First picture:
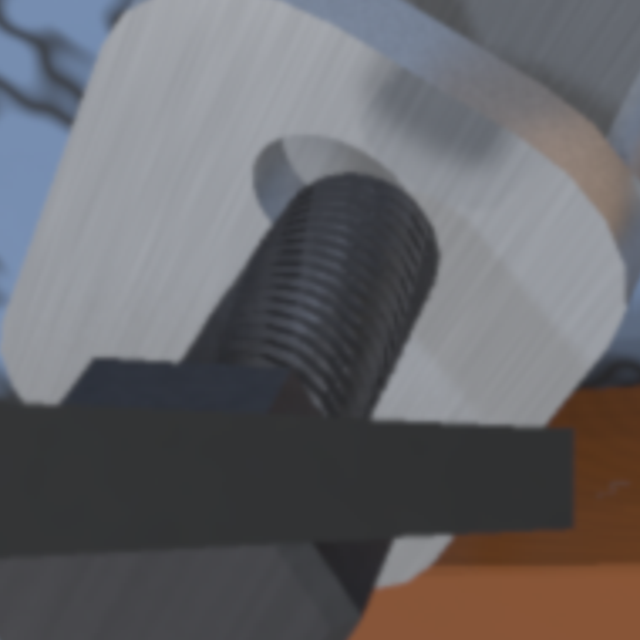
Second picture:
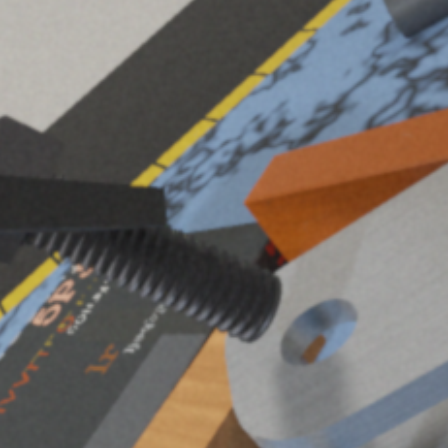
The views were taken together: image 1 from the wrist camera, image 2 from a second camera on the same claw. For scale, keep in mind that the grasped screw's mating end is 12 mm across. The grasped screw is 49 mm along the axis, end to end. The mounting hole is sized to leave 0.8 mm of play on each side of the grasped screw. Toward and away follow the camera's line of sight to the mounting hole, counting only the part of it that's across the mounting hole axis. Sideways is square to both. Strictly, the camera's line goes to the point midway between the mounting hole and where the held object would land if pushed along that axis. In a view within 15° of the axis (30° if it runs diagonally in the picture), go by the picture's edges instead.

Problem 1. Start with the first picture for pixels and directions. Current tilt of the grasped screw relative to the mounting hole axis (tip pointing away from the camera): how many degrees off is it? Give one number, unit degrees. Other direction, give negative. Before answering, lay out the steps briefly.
If it were straight, the grasped screw would be seen about 51° from end-on
It's seen about 26° from end-on
Its back end leans 51 - 26 = 25° toward the camera, so its tip points away from the camera
So: +25
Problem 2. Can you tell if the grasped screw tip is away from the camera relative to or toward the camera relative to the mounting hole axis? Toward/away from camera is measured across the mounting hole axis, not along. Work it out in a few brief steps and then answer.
The first picture: tip at [358, 248], mounting hole at [336, 205]
The second picture: tip at [262, 309], mounting hole at [317, 331]
Let g be the gap along the axis, d the offset away from the first picture's camera, and s the offset to the right in the first picture
s ≈ 2.9 mm
In the first picture it looks 1.8 mm out along the axis: 0.77 g + 0.63 d - 0.01 s = 1.8
In the second picture it looks -4.6 mm across the axis (right is positive): 0.98 d + 0.19 s = -4.6
Solving: g = 6.7 mm, d = -5.3 mm
So: toward
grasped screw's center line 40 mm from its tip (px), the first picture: [199, 527]
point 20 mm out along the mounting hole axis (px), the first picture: [221, 401]
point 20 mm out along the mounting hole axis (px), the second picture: [244, 238]
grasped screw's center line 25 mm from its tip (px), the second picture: [118, 243]
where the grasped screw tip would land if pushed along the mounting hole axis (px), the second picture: [286, 337]
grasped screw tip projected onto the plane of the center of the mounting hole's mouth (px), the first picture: [393, 186]
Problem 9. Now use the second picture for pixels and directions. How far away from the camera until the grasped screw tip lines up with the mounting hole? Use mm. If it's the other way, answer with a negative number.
-3.9
